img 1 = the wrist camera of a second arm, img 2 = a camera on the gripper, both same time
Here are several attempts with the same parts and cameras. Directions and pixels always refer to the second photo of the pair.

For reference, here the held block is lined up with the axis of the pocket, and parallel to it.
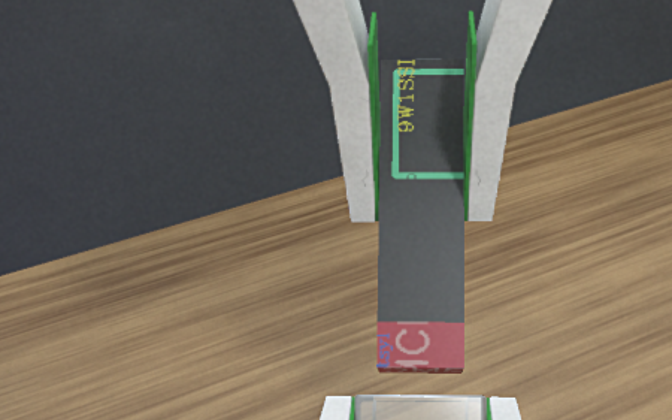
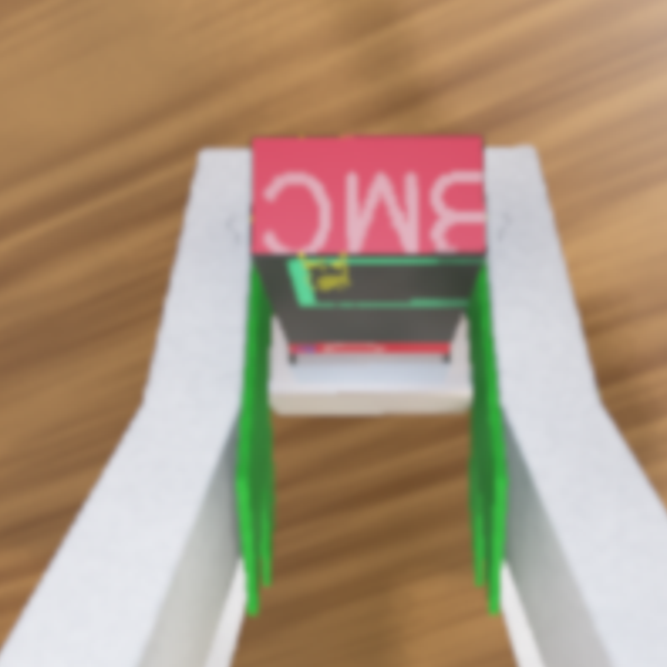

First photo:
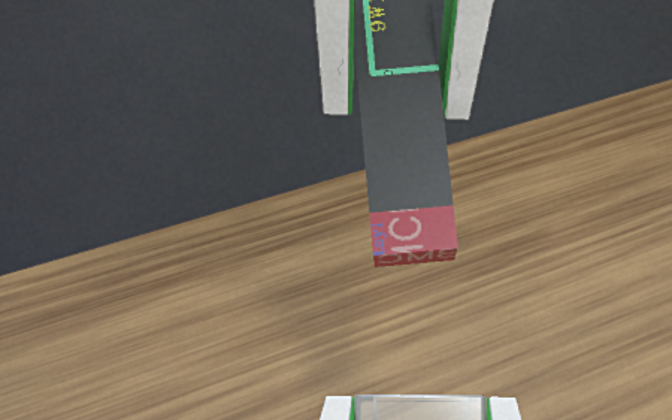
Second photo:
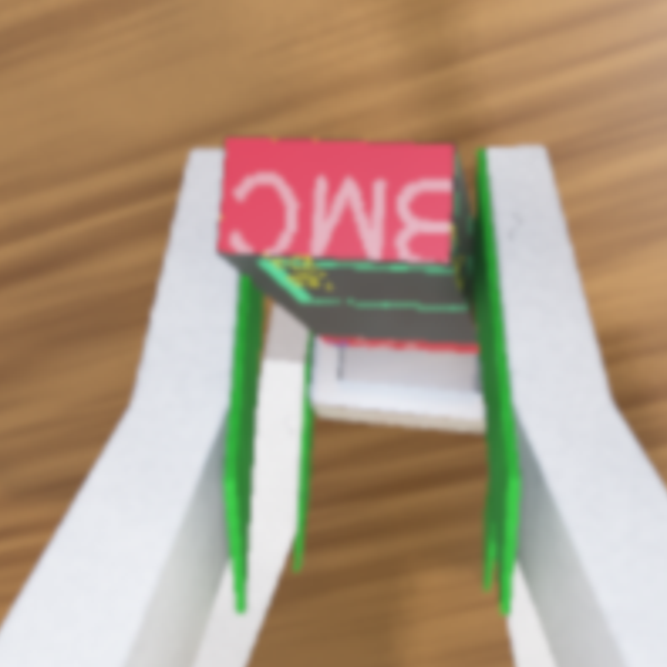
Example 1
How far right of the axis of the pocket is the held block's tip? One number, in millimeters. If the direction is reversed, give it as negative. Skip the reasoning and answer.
-1.1
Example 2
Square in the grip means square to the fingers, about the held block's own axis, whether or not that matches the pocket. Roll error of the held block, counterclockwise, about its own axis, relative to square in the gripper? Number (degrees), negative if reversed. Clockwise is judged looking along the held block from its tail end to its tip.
-4.0
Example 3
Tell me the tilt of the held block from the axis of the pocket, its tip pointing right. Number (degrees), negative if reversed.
5.7
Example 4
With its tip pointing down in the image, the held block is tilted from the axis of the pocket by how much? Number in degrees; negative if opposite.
0.5
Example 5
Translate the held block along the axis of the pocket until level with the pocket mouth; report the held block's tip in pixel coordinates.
[403, 336]
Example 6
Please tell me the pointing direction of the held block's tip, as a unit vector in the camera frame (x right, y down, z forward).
[0.15, 0.27, 0.95]
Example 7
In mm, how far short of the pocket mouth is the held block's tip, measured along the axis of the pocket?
27.4 mm

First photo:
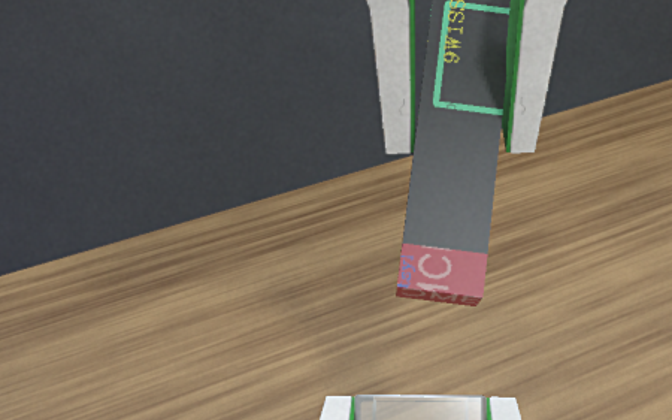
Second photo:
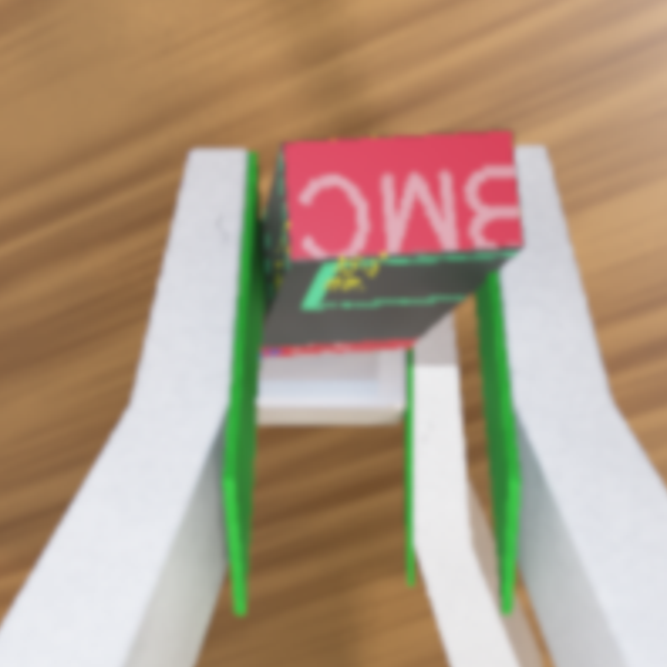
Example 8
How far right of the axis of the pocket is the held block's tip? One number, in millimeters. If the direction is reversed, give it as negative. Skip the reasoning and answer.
3.3
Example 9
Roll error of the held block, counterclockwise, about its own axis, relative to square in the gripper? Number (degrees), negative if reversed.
4.0
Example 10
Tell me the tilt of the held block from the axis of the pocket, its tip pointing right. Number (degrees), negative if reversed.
-6.3
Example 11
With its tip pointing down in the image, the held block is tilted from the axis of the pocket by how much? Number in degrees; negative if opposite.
0.0
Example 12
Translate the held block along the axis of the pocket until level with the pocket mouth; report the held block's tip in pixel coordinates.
[332, 336]
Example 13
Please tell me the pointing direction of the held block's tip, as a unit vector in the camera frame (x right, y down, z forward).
[-0.06, 0.28, 0.96]
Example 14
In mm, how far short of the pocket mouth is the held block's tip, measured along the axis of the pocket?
19.5 mm

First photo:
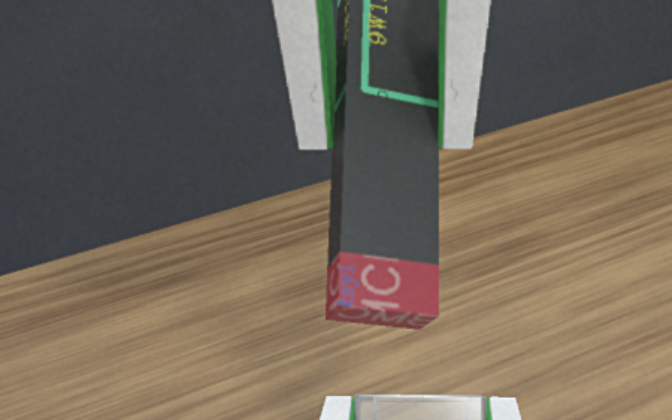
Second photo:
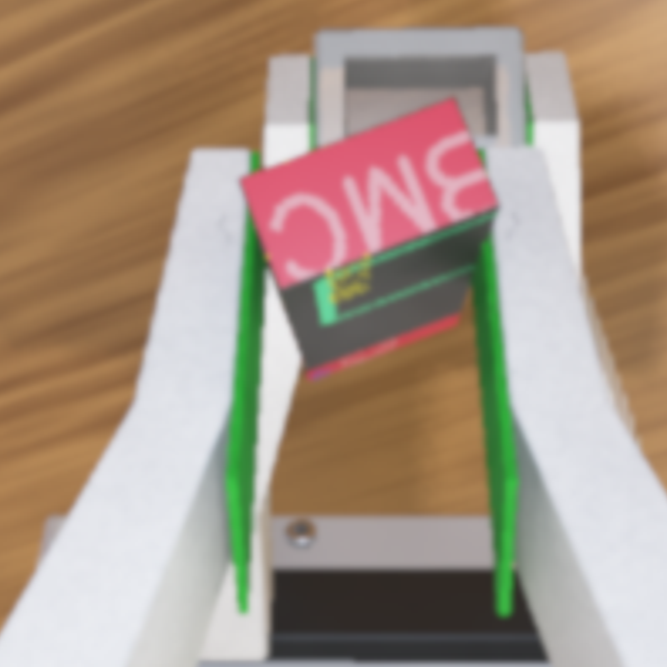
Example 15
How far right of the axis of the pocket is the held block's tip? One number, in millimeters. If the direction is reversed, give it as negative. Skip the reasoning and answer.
-6.1
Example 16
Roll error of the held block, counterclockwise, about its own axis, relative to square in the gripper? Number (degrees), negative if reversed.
20.6
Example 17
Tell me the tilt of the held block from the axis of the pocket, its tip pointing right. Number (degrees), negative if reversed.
-0.2
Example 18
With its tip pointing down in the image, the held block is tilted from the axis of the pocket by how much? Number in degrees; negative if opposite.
5.3
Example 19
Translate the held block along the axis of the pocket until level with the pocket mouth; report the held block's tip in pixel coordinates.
[368, 319]
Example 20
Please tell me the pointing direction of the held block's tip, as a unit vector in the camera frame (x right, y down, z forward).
[0.04, 0.29, 0.96]
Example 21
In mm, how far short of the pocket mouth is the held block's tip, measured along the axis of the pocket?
10.5 mm

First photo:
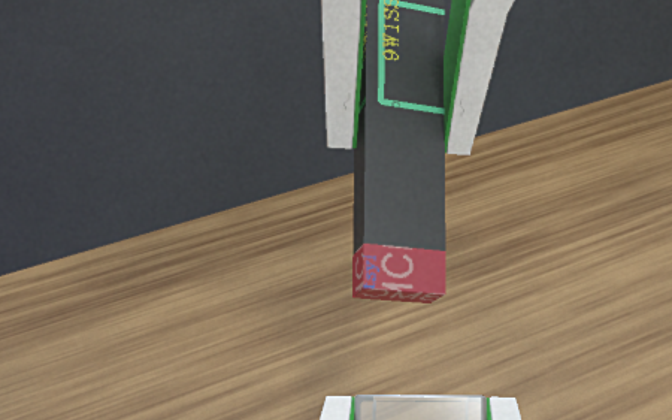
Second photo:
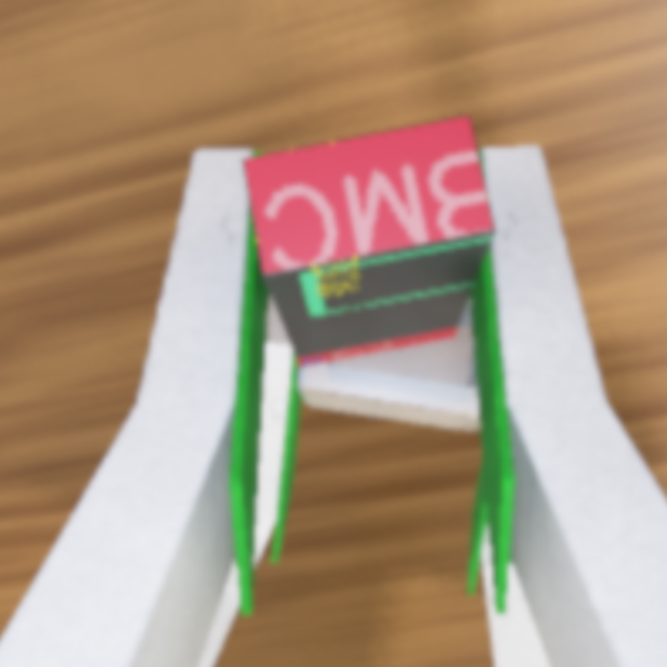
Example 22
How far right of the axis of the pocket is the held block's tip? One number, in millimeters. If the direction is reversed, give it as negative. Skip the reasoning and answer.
-4.3
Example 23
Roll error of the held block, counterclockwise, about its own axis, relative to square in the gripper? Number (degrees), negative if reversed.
10.6
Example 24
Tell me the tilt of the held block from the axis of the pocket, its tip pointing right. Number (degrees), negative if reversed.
0.2
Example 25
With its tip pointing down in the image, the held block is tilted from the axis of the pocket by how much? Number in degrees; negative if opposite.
0.5
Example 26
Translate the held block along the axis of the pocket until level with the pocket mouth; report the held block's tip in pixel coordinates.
[368, 334]
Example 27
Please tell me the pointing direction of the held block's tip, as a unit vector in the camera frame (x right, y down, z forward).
[0.05, 0.28, 0.96]
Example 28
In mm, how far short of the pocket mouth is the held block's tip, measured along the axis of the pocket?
19.5 mm

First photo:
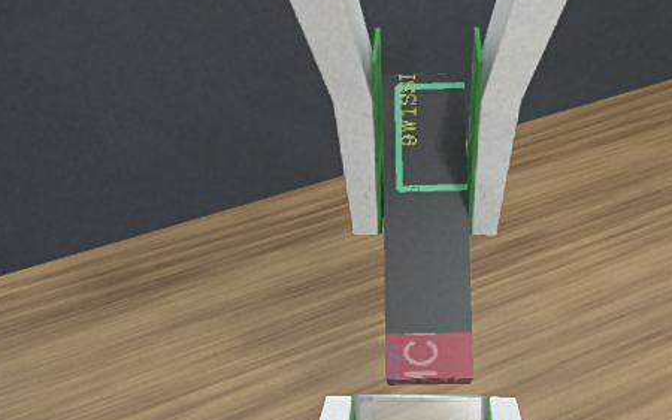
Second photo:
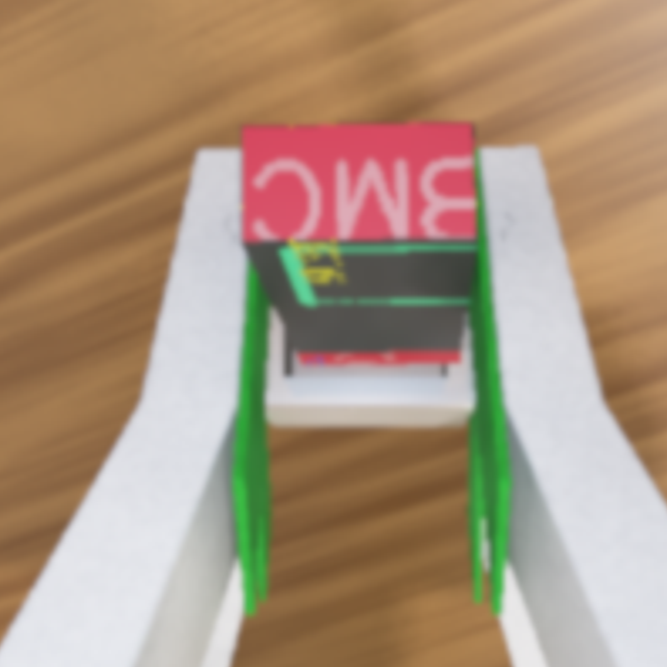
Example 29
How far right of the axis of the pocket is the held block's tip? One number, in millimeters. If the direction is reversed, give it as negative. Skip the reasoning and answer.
1.7
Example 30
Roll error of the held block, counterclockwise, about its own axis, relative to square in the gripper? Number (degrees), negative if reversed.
0.0
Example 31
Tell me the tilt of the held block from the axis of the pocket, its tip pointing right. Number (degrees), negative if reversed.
1.4
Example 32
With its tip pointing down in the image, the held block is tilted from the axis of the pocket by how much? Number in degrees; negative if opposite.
1.6
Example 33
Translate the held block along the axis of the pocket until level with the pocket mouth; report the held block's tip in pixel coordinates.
[380, 328]
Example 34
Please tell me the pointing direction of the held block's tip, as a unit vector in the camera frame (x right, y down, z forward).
[0.08, 0.31, 0.95]
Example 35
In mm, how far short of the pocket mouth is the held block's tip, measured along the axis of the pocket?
3.2 mm
